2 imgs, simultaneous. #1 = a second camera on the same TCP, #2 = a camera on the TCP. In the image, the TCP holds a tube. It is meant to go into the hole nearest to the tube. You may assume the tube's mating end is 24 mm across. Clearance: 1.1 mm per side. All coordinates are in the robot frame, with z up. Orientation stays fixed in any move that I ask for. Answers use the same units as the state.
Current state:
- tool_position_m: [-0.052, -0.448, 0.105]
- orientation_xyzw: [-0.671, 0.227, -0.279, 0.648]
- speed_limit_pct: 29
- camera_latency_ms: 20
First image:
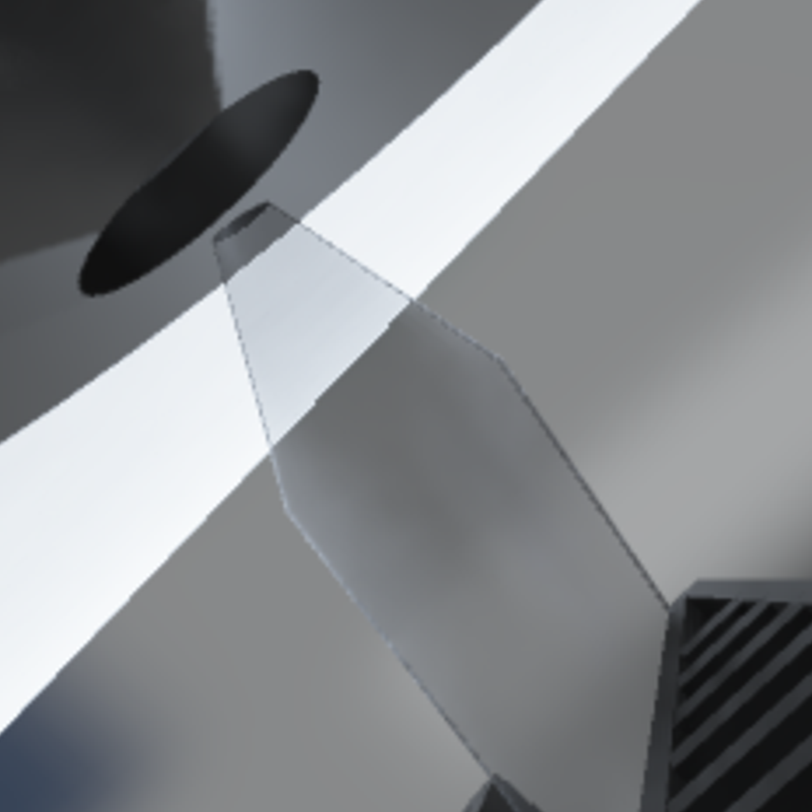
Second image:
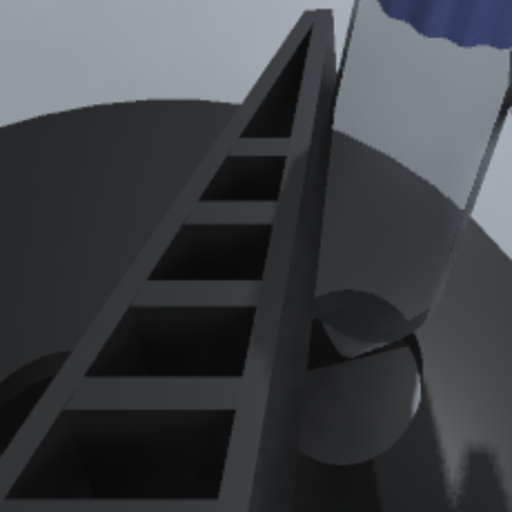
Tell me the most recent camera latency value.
20 ms
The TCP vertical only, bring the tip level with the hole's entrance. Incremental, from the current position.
[0.000, 0.000, -0.003]
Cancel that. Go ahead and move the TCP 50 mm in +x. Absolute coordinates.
[-0.002, -0.448, 0.105]
